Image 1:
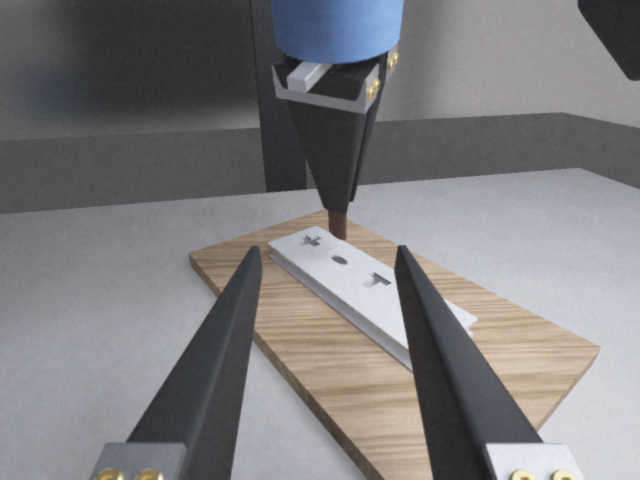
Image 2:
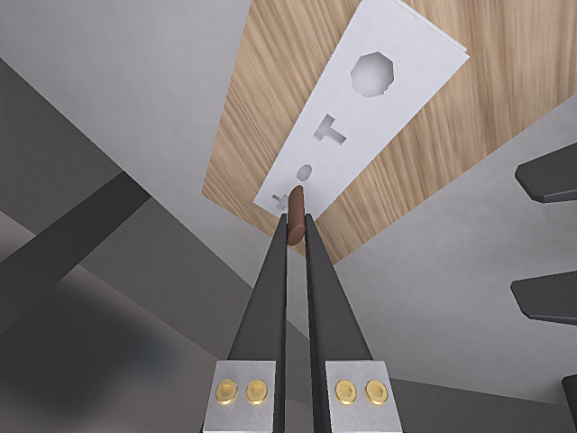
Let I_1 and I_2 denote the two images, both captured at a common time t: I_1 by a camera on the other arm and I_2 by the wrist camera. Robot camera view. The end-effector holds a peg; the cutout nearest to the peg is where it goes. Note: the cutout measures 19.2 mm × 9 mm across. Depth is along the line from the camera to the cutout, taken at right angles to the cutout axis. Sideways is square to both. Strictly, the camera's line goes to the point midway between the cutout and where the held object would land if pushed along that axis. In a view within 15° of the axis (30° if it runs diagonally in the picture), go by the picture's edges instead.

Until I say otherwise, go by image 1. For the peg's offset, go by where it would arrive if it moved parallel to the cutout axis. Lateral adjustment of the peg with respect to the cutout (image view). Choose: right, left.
Right
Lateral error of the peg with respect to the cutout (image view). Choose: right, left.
Left
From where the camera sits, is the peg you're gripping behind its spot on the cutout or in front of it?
In front
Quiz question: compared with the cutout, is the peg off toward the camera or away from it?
Toward it
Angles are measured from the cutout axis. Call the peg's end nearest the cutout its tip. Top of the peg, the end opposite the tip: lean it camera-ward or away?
Away
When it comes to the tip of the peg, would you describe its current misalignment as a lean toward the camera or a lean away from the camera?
Away
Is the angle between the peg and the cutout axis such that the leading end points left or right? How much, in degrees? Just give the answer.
right, 1°
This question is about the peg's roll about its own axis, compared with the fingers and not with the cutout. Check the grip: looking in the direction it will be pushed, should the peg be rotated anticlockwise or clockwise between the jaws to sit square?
It should be rotated anticlockwise between the jaws.
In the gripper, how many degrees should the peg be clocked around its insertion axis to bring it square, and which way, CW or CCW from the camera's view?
24° CCW
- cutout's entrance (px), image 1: (338, 259)
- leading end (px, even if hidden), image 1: (337, 234)
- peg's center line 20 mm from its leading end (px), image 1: (337, 216)
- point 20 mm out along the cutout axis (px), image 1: (339, 238)
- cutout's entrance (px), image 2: (303, 173)
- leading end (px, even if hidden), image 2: (295, 194)
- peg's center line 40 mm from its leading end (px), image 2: (296, 232)
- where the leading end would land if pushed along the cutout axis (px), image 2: (305, 175)
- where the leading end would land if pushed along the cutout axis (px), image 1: (337, 260)
